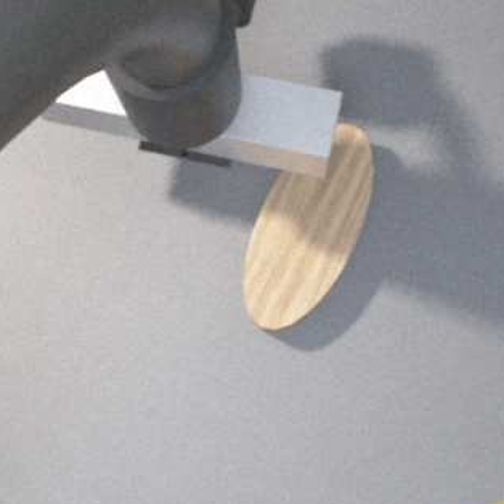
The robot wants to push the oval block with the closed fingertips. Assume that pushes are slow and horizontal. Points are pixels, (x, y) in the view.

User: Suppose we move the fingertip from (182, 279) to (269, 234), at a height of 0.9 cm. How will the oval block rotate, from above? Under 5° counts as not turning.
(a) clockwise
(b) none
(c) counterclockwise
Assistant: b
